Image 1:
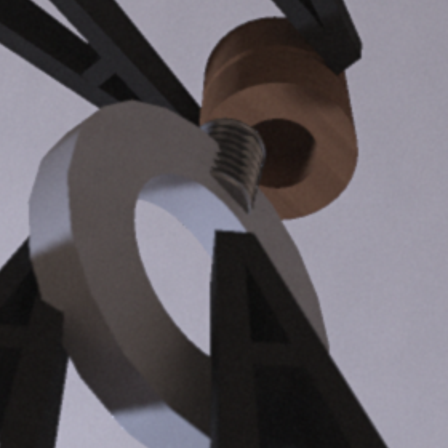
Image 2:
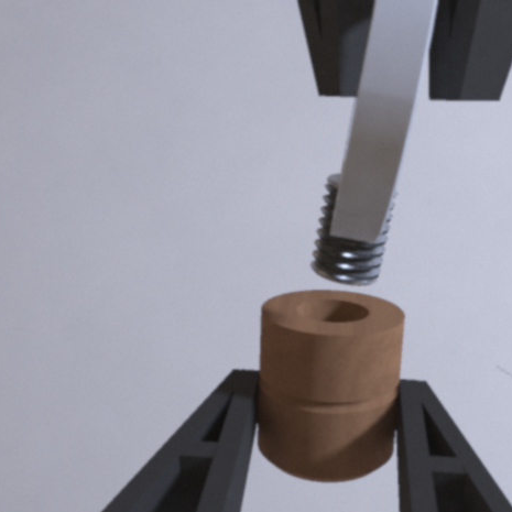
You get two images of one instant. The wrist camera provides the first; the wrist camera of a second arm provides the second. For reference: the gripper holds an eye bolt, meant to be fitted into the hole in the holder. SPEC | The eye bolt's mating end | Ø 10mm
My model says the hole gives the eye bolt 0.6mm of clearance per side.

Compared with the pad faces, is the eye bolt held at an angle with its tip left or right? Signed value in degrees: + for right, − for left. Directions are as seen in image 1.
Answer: 10
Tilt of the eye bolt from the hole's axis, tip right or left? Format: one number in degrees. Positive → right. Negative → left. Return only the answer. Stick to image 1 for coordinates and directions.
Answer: 8
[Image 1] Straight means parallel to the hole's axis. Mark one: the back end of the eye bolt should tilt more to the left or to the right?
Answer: right
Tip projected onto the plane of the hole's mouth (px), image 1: (229, 118)
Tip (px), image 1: (228, 148)
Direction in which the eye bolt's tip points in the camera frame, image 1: [0.22, -0.48, 0.85]
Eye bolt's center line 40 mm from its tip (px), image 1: (162, 366)
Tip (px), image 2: (344, 273)
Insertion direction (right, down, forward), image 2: [-0.05, 0.96, 0.27]
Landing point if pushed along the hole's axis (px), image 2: (340, 329)
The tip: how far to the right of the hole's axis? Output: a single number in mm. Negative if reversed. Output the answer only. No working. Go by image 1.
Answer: -6.5
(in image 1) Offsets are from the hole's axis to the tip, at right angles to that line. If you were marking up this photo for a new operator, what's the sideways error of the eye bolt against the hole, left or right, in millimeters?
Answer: Left, 6.5 mm
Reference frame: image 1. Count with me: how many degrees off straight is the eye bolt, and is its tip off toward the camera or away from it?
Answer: 2 degrees, toward the camera.
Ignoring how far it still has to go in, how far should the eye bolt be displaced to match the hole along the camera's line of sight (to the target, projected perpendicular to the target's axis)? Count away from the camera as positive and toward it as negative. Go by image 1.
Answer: +5.7 mm
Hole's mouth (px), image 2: (333, 310)
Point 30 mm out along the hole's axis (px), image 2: (344, 109)
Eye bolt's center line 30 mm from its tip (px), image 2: (389, 51)
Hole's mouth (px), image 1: (277, 154)
